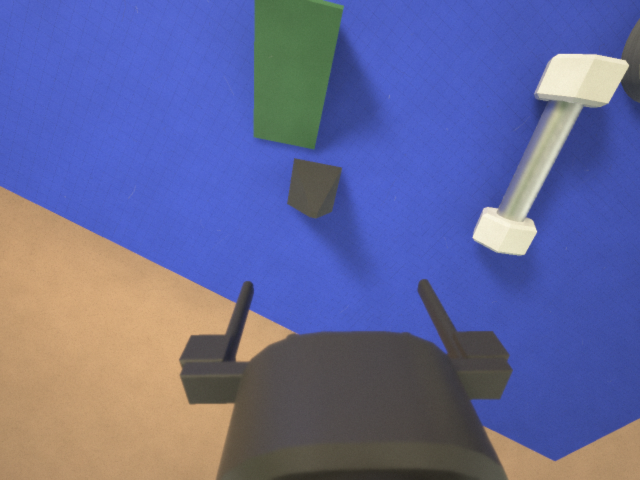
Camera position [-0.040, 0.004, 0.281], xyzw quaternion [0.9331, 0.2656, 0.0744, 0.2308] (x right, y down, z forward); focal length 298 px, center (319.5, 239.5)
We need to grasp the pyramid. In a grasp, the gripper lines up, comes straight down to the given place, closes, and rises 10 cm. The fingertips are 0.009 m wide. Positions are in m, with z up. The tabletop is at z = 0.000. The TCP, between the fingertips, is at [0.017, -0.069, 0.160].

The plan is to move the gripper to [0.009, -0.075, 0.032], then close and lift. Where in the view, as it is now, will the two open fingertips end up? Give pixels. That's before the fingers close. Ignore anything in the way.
[268, 200] and [362, 199]

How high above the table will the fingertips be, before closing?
0.032 m

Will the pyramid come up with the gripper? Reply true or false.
true

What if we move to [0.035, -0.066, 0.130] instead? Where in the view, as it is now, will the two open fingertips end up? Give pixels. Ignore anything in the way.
[292, 267] and [429, 265]

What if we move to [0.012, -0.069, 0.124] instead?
[257, 248] and [393, 246]

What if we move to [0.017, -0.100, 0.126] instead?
[242, 289] and [371, 288]

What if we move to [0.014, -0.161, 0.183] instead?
[166, 426] and [316, 424]

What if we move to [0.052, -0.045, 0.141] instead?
[334, 264] and [482, 263]

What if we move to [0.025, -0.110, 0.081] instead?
[257, 267] and [361, 266]

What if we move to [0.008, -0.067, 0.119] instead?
[253, 239] and [387, 238]

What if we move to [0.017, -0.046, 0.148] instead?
[277, 242] and [439, 241]
